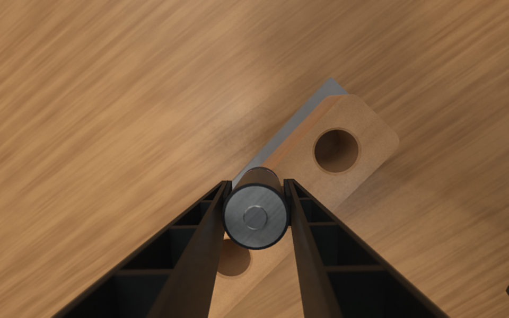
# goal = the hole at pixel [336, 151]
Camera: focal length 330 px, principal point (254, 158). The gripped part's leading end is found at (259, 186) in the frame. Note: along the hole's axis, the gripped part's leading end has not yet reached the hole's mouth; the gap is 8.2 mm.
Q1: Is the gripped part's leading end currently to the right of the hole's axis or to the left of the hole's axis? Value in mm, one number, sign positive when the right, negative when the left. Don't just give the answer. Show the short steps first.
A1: Tip at (259, 186), hole at (336, 151)
Gap along the axis ≈ 8.2 mm
Pushed straight in, it lands at (260, 182)
Its miss has a component of 75.8 px to the left
Scale that way ≈ 1.88 px/mm
Offset = 75.8 / 1.88 = 40.3 mm
Answer: -40.3

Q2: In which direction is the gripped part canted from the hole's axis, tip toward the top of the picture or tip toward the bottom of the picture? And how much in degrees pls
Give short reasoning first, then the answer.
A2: Tip at (259, 186)
50 mm back along its center line: (257, 204)
If it were straight, that would be at (256, 221)
The difference has a component of 16.7 px toward the top of the picture
At about 2.6 px/mm, that's 16.7 / 2.6 = 6.4 mm
Its back end leans asin(6.4 / 50) = 7° that way, so its tip points toward the bottom of the picture
Answer: 7 degrees down

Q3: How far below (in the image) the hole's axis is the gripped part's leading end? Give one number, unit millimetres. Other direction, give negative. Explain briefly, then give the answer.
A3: Tip at (259, 186), hole at (336, 151)
Gap along the axis ≈ 8.2 mm
Pushed straight in, it lands at (260, 182)
Its miss has a component of 31.7 px toward the bottom of the picture
Scale that way ≈ 1.83 px/mm
Offset = 31.7 / 1.83 = 17.3 mm
Answer: 17.3

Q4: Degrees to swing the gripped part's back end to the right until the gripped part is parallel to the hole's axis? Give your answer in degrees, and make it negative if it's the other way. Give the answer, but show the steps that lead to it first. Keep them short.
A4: Tip at (259, 186)
50 mm back along its center line: (257, 204)
If it were straight, that would be at (256, 221)
The difference has a component of 0.9 px to the right
At about 2.72 px/mm, that's 0.9 / 2.72 = 0.3 mm
Its back end leans asin(0.3 / 50) = 0° that way
Answer: 0
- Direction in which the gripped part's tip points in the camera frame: [0.04, -0.05, 1.00]
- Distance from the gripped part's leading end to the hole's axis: 43.9 mm
